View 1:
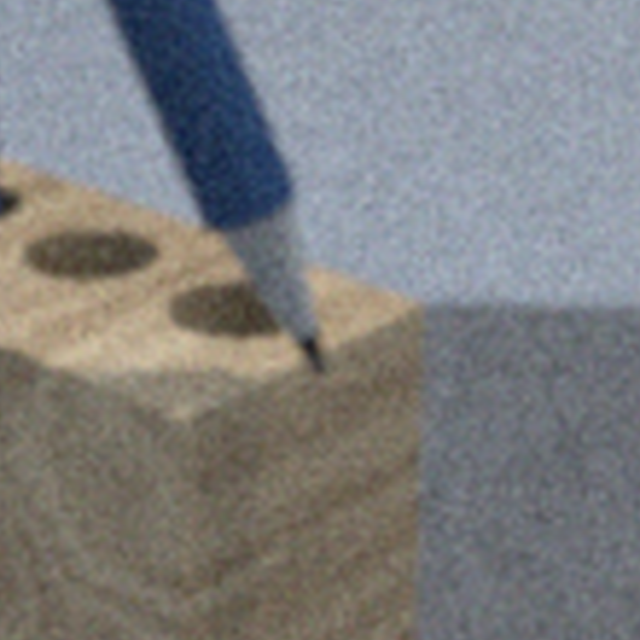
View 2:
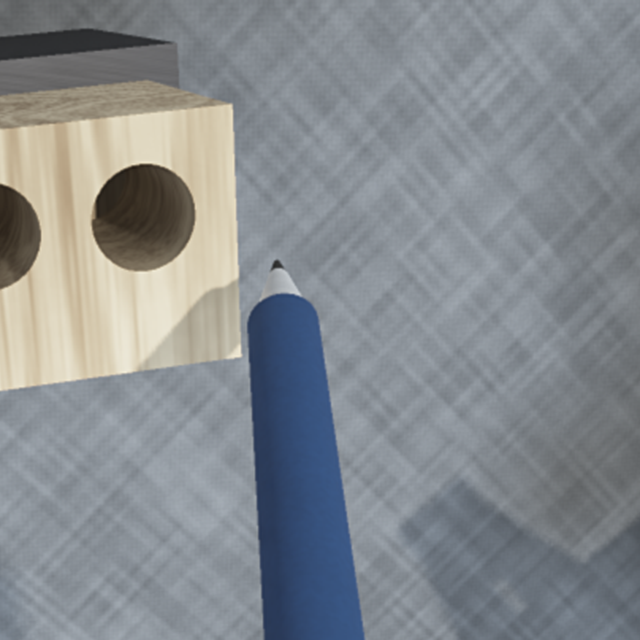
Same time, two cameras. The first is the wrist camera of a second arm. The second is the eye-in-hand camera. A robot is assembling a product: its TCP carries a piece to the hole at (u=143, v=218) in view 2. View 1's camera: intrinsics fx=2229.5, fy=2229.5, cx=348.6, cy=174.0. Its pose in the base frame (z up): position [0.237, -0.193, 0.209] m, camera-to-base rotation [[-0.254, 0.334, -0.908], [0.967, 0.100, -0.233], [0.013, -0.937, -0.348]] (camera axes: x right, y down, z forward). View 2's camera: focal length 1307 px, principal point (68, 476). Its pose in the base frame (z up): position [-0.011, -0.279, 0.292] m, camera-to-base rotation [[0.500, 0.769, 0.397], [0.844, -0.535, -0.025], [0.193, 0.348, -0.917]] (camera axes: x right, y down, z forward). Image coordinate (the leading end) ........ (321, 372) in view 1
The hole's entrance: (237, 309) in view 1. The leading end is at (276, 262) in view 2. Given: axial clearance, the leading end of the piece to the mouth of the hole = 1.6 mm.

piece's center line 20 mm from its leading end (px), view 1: (241, 186)
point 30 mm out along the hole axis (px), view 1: (236, 26)
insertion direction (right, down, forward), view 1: [-0.01, 0.94, 0.35]
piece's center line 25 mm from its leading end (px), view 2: (285, 353)
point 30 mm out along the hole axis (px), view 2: (207, 261)
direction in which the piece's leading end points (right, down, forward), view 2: [0.08, -0.58, 0.81]
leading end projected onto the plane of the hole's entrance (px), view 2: (273, 260)
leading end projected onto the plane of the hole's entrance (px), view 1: (321, 388)

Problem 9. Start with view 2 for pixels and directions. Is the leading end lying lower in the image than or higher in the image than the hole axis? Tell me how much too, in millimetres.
lower, 6.5 mm

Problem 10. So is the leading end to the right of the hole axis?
yes

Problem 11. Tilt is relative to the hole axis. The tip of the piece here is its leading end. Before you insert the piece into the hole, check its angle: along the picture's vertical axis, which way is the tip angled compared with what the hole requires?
Up

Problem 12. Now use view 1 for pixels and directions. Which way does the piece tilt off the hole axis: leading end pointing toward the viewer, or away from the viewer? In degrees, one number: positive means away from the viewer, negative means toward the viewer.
-1

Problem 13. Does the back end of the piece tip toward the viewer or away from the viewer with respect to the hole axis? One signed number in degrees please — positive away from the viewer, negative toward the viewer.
1
